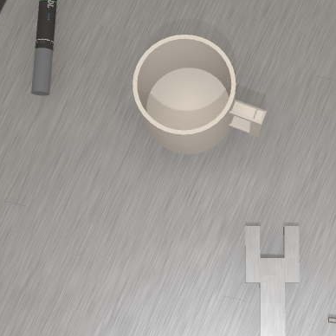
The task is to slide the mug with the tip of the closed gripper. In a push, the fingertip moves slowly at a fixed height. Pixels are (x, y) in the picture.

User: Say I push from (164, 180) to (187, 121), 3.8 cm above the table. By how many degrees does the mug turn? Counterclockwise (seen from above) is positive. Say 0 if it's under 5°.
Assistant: 0
